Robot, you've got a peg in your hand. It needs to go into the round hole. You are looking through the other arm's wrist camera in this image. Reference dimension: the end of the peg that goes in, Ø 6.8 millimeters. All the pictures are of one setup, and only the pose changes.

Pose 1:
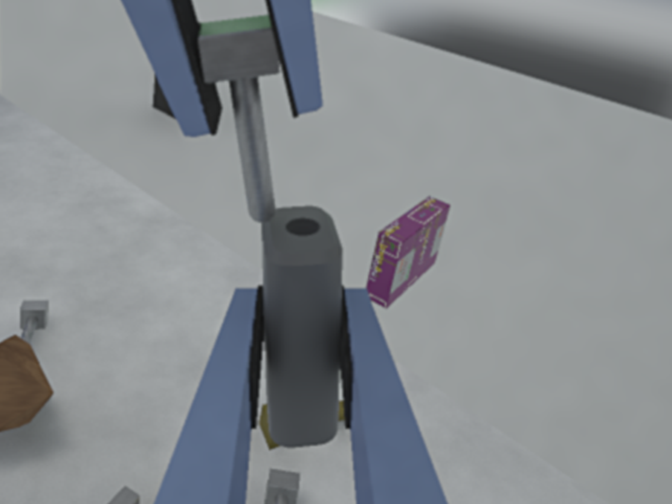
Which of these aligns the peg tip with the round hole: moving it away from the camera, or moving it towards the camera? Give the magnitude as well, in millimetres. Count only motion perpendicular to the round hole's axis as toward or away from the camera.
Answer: Towards, 1.9 mm
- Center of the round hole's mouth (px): (302, 226)
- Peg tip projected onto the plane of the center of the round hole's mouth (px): (263, 223)

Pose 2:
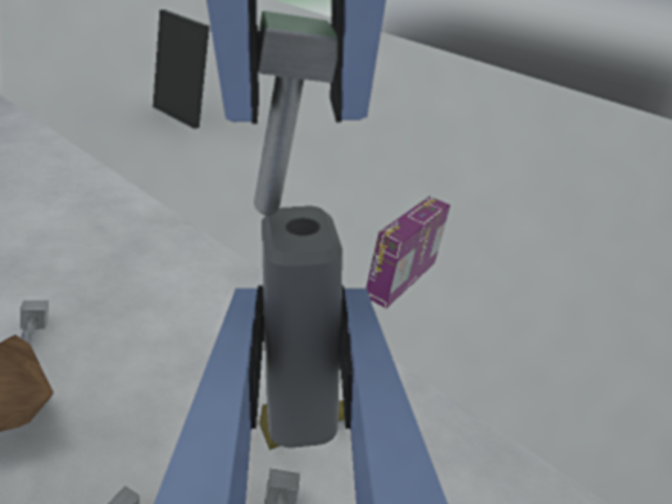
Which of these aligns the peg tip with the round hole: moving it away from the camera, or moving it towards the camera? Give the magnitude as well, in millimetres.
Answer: Towards, 4.6 mm
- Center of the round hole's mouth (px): (302, 226)
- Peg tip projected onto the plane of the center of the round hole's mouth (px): (265, 218)

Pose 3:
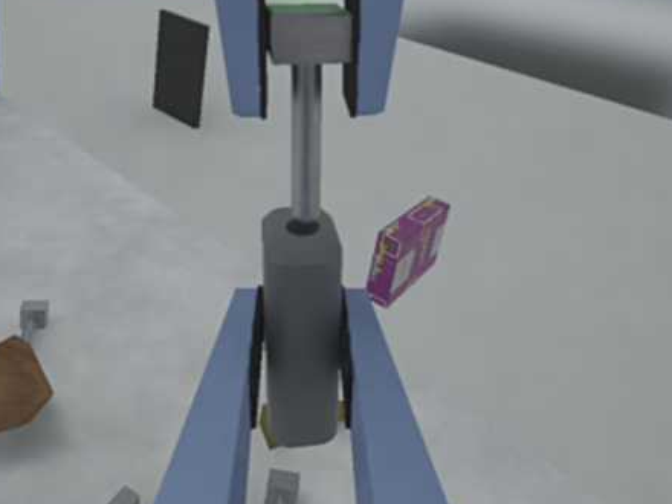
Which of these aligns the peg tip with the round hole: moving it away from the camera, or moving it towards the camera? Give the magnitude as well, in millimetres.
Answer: Away, 6.3 mm
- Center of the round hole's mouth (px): (302, 226)
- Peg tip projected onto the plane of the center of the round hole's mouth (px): (305, 240)

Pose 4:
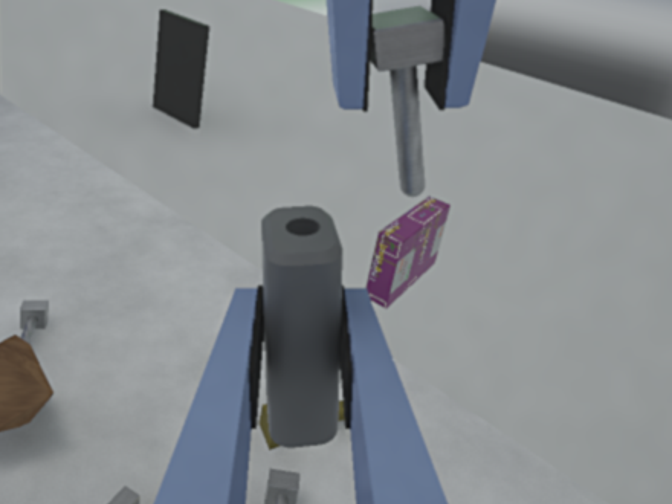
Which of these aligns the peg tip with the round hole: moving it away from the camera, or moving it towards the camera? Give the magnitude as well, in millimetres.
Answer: Towards, 18.8 mm
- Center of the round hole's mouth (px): (302, 226)
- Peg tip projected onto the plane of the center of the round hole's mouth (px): (413, 196)

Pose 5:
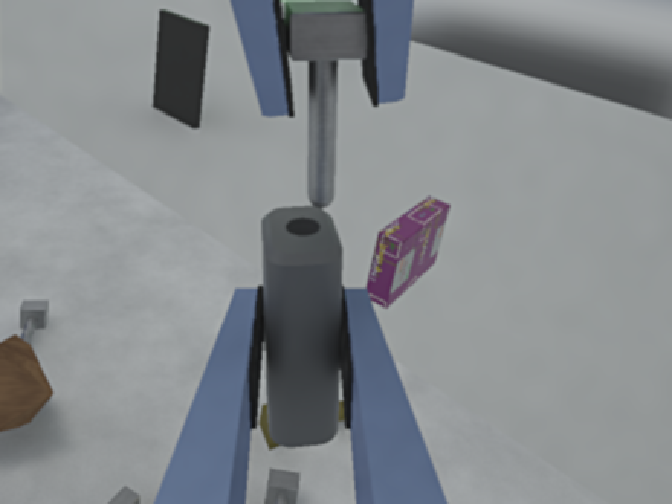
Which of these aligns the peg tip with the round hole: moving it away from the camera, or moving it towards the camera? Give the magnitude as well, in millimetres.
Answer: Towards, 2.4 mm
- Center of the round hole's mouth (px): (302, 226)
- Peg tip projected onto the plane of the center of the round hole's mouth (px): (320, 221)

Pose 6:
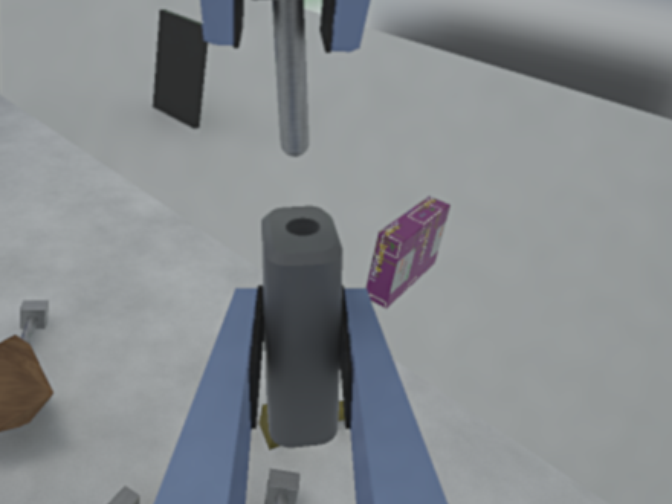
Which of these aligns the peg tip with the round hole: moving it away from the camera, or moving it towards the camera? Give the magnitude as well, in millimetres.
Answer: Away, 0.1 mm
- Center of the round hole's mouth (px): (302, 226)
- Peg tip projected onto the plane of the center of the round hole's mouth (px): (295, 226)

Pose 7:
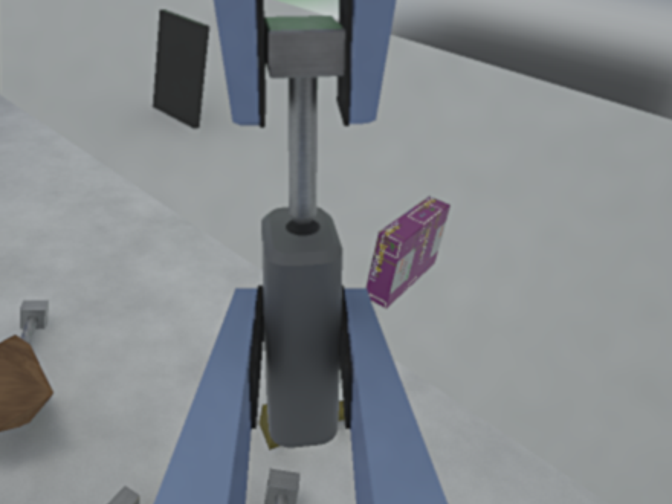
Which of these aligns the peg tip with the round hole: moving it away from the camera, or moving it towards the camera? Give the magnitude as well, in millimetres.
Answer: 0.0 mm
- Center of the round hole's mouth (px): (302, 226)
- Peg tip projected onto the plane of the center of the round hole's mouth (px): (302, 226)

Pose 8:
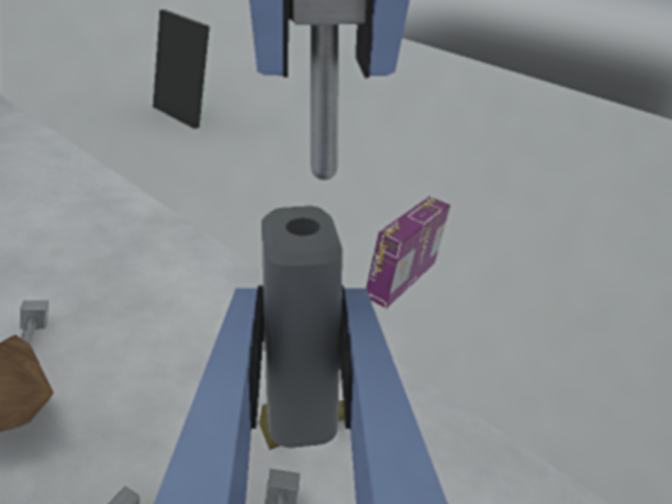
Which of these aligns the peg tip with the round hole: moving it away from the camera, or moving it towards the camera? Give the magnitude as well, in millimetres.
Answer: Towards, 6.0 mm
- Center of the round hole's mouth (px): (302, 226)
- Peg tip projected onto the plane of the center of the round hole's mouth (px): (323, 214)
